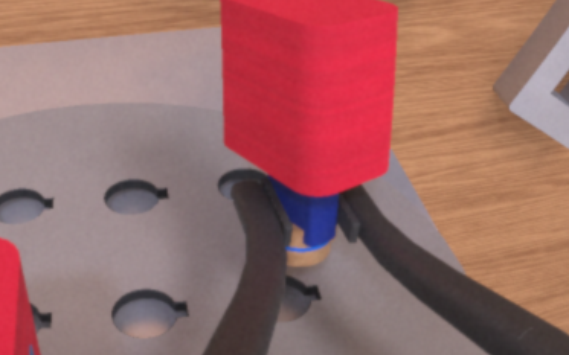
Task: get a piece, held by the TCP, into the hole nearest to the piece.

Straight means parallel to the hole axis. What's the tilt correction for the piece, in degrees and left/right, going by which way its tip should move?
2.9° left

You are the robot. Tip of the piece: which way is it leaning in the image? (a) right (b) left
a
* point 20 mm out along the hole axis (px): x=286, y=235

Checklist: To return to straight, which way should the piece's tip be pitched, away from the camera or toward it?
The tip should be pitched 11.1° away from the camera.

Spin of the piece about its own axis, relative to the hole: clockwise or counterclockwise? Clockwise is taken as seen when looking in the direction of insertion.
counterclockwise
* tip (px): x=298, y=250
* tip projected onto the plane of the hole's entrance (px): x=293, y=290
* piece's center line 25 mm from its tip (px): x=303, y=147
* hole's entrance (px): x=279, y=297

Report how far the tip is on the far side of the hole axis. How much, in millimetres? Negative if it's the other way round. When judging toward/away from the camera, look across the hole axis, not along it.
2.7
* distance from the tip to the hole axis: 4.1 mm
